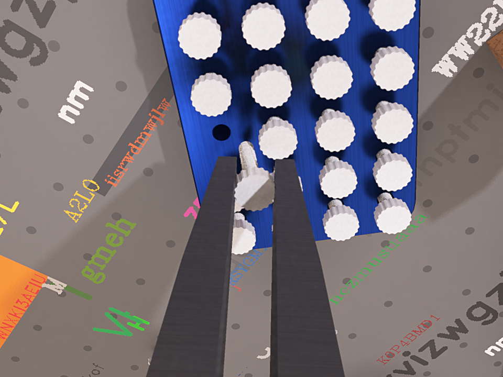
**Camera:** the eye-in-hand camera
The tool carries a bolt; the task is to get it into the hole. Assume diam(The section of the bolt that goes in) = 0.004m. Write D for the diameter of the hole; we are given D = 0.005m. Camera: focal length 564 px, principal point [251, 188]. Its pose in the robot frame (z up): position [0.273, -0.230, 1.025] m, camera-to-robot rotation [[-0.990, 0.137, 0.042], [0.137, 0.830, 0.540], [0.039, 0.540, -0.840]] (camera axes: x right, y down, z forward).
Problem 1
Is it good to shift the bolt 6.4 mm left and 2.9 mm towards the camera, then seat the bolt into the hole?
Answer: Not yet. Tilt the bolt's tail end 3° left and 4° away from the camera, pivoting on its tip. Then make that move, and guide it straight in.
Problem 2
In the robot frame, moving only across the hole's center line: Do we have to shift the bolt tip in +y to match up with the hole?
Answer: no
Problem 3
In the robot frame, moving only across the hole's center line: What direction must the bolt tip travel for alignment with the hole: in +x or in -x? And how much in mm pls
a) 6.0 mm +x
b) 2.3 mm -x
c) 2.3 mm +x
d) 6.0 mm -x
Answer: a
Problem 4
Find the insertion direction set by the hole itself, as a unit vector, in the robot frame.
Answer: [0.00, 0.00, -1.00]
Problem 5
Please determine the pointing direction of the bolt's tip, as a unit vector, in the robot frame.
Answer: [0.06, 0.06, -1.00]
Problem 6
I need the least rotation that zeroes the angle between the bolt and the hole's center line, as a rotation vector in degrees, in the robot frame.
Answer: [-3, 4, 0]
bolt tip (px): [246, 147]
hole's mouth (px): [221, 132]
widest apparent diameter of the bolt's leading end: 15 px
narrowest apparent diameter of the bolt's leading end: 13 px
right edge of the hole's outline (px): [230, 132]
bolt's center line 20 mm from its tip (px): [253, 183]
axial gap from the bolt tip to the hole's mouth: 3.4 mm
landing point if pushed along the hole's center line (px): [245, 141]
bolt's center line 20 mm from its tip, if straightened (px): [248, 188]
